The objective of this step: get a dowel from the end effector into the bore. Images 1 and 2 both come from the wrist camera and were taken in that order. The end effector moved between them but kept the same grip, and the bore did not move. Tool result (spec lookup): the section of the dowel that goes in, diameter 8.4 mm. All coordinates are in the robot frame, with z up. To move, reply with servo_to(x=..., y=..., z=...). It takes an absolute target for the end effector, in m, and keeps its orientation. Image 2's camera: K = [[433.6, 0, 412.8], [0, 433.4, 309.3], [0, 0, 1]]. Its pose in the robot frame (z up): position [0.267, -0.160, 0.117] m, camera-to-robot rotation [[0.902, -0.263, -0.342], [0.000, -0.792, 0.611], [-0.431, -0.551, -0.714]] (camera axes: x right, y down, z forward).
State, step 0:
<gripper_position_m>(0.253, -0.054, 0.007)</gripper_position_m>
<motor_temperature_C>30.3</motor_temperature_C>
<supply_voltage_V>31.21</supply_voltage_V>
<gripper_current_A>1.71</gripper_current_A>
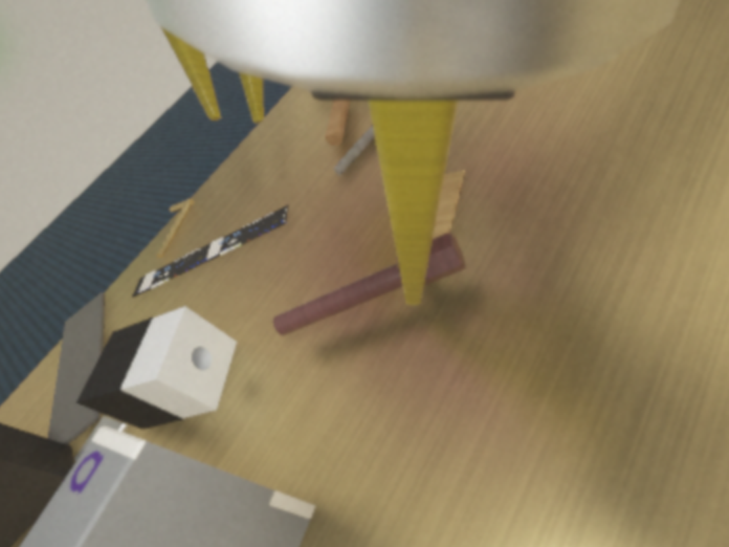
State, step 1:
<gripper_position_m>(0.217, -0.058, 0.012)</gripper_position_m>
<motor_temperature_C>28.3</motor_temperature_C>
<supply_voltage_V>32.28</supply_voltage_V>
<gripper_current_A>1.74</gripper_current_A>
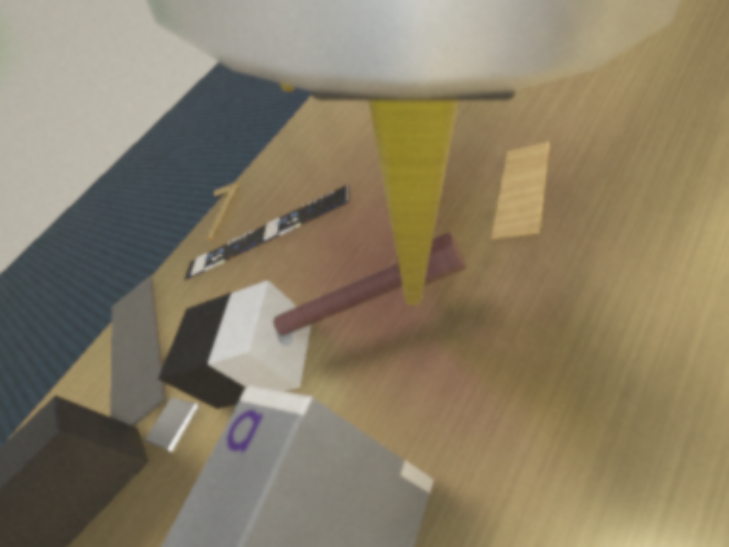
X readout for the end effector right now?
0.217 m
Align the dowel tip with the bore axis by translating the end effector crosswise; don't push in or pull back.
servo_to(x=0.217, y=-0.060, z=0.008)
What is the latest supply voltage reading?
32.28 V
